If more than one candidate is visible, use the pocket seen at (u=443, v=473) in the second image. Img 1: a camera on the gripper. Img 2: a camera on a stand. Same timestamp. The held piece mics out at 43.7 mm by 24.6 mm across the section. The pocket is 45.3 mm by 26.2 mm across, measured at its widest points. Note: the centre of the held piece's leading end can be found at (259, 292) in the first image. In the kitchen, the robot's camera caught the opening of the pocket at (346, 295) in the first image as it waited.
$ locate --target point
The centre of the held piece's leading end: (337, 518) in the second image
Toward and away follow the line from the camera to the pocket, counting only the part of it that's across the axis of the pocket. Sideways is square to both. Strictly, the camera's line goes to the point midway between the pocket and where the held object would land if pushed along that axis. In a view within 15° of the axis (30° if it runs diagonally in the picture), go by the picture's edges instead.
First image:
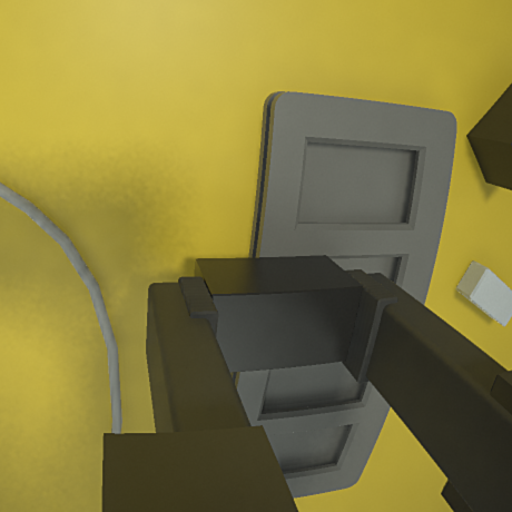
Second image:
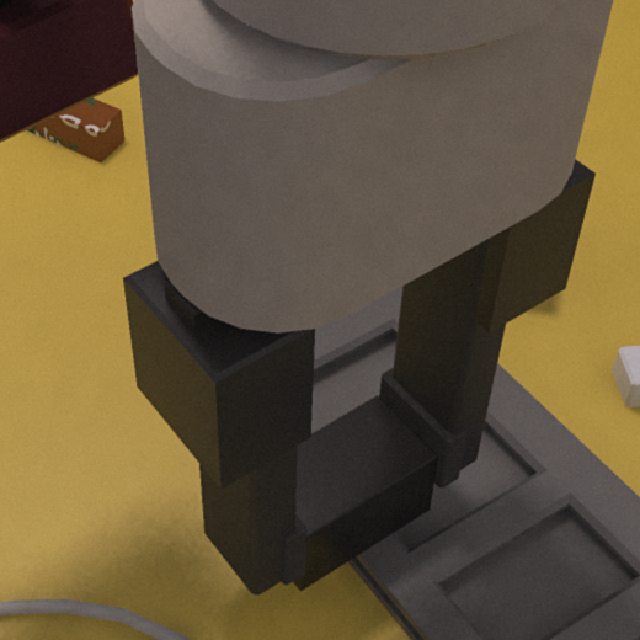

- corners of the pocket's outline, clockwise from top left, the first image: (294, 261), (404, 258), (388, 323), (281, 332)
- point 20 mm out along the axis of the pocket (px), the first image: (374, 321)
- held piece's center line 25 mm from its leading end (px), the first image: (284, 330)
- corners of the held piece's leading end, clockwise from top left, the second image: (248, 526), (371, 451), (427, 510), (300, 590)
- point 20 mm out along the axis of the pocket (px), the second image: (451, 430)
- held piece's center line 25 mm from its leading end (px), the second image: (340, 466)
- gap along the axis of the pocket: 2 mm
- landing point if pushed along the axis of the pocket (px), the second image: (337, 521)
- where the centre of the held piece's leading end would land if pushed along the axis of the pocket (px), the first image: (257, 290)
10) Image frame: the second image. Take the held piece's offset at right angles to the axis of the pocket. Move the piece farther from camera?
Yes
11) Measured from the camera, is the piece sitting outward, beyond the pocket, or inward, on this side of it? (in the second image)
Inward
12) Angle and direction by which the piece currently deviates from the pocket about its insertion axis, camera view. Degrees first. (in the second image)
2° counterclockwise
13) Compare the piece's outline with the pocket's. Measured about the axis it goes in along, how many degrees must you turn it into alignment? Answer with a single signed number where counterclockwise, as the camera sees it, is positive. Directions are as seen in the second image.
-2 degrees
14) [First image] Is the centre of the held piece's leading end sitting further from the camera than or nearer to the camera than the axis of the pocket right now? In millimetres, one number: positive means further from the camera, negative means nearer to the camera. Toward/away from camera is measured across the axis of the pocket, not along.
-27
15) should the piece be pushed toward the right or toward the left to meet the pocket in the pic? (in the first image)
toward the right
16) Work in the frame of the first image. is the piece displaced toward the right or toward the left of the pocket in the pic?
toward the left
